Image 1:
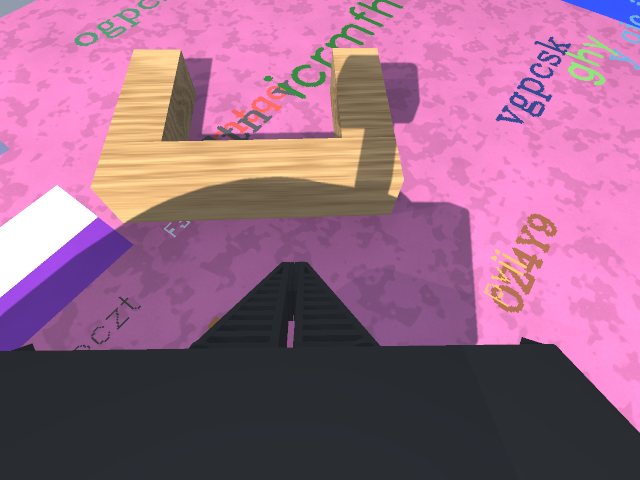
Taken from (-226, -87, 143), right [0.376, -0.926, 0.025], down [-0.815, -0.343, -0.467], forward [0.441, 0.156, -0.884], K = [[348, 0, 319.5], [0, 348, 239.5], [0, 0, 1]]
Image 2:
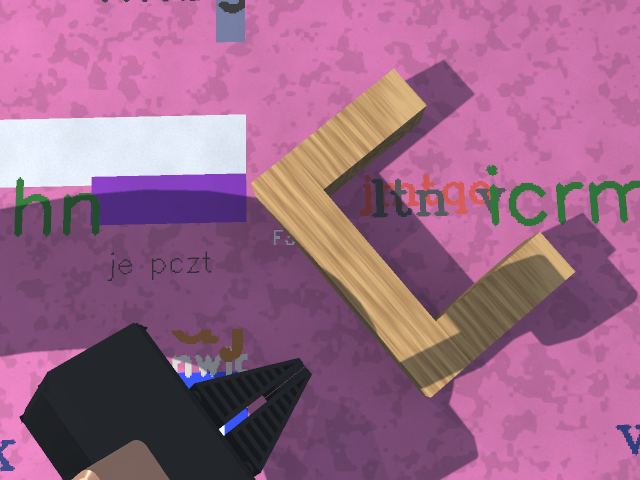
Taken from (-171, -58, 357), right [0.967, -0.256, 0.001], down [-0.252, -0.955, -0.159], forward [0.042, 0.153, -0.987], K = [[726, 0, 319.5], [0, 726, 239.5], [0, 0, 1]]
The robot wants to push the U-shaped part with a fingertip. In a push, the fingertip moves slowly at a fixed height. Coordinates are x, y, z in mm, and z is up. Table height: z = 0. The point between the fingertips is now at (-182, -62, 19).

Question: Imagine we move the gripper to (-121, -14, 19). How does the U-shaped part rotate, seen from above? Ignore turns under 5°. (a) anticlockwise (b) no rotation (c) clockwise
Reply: b

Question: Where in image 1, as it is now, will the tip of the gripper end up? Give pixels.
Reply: (254, 131)

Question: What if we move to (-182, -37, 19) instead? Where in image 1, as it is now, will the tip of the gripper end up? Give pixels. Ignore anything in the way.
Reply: (235, 252)
